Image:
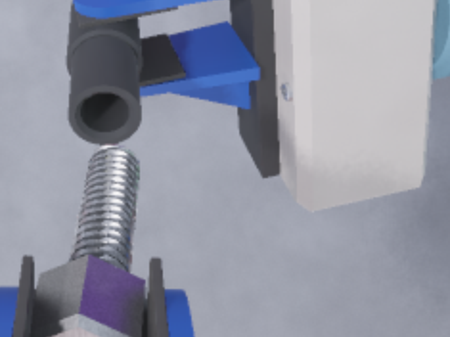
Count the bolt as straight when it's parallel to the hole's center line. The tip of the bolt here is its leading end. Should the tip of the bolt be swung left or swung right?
It should be swung left.

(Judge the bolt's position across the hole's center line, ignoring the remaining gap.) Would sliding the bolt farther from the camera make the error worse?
No

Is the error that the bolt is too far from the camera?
No

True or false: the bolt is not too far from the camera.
True

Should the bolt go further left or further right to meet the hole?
left

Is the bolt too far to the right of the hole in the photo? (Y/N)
Y

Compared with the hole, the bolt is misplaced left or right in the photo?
Right
